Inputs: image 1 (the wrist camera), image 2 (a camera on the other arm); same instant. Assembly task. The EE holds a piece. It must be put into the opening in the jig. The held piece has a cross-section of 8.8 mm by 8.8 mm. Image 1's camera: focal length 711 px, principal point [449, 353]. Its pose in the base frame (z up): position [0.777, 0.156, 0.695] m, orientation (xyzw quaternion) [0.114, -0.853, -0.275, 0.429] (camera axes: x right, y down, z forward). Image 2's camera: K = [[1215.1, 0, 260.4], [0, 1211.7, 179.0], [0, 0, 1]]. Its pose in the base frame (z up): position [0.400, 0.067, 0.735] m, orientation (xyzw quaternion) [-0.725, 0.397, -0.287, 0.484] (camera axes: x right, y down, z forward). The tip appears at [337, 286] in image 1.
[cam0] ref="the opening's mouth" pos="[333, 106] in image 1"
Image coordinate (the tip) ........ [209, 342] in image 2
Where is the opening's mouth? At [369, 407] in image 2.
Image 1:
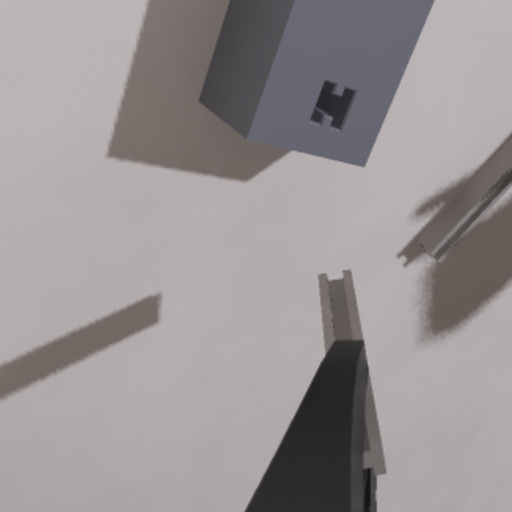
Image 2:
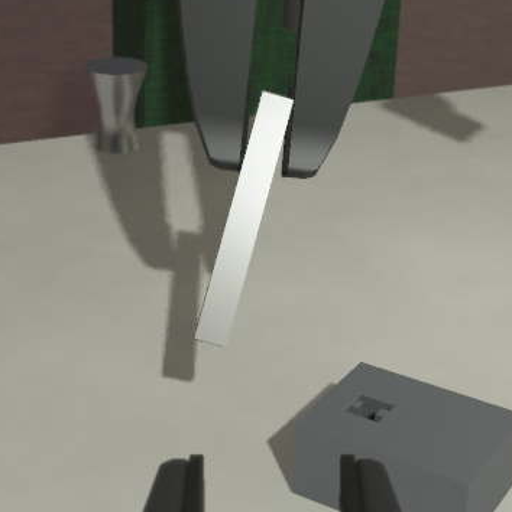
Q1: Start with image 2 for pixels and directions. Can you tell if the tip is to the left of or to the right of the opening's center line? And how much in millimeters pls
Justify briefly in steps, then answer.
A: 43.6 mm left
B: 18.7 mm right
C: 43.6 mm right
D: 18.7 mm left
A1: Tip at [209, 342], opening at [369, 407]
Gap along the axis ≈ 12.0 mm
Pushed straight in, it lands at [208, 381]
Its miss has a component of 161.4 px to the left
Scale that way ≈ 3.7 px/mm
Offset = 161.4 / 3.7 = 43.6 mm
=> A

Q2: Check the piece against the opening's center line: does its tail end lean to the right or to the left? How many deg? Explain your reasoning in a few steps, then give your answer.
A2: Tip at [209, 342]
50 mm back along its center line: [257, 168]
If it were straight, that would be at [212, 171]
The difference has a component of 39.4 px to the right
At about 3.74 px/mm, that's 39.4 / 3.74 = 10.5 mm
Its tail end leans asin(10.5 / 50) = 12° that way, so its tip points to the left
=> 12 degrees right

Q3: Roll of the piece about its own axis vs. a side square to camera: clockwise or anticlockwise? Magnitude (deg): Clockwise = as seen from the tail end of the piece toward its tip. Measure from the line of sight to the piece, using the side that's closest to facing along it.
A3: 3 degrees anticlockwise

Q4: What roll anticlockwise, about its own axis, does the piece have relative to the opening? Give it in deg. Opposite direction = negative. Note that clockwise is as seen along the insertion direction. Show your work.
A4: Across its tip, its midline runs from [193, 338] to [225, 347]
Matched to the opening, that would run from [195, 339] to [223, 346]
So it's rolled about 32° anticlockwise
=> 32

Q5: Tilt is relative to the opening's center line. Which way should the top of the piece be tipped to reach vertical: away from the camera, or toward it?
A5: toward

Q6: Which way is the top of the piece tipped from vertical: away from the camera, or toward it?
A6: away

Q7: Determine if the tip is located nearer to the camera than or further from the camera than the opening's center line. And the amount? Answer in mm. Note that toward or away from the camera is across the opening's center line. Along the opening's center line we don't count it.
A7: 9.0 mm further

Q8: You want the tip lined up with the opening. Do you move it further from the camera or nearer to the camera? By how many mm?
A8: 9.0 mm nearer
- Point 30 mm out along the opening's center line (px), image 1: [413, 161]
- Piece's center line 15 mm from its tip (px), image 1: [340, 314]
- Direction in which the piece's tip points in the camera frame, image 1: [-0.19, -0.55, 0.82]
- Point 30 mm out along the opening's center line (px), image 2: [376, 307]
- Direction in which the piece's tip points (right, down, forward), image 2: [-0.26, 0.95, -0.17]
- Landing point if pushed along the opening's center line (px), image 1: [311, 263]

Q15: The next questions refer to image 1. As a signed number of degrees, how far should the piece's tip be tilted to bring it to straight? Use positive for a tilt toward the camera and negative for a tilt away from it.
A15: +31°

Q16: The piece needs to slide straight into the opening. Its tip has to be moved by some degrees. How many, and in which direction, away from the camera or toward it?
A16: 31 degrees, toward the camera.
